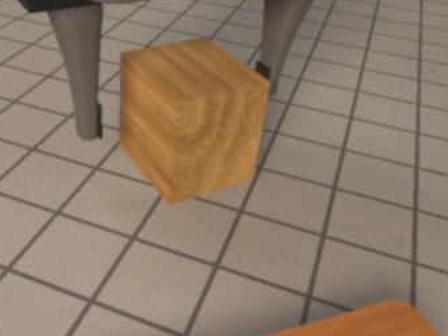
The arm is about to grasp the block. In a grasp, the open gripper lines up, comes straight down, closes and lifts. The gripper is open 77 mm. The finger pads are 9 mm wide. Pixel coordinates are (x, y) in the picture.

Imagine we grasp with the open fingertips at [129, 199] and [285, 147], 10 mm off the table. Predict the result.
It's held firmly, and lifts cleanly.
